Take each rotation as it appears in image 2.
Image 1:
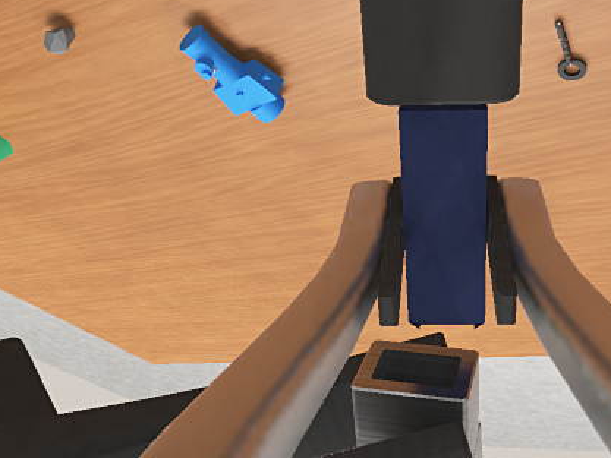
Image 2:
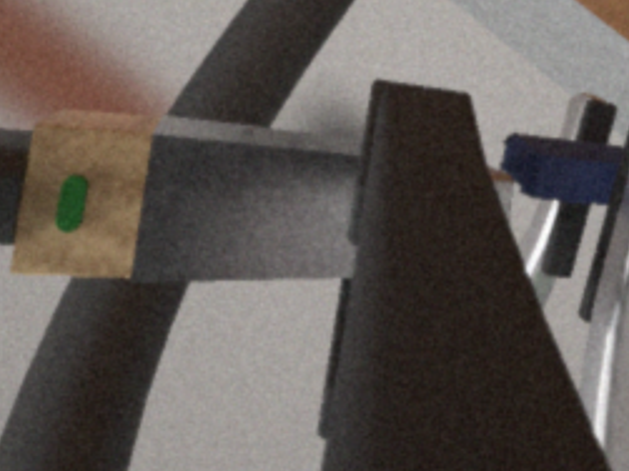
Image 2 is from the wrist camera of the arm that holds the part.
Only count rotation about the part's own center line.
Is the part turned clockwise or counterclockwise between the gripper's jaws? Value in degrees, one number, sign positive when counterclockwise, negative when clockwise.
+16.9

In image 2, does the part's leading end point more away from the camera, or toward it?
away
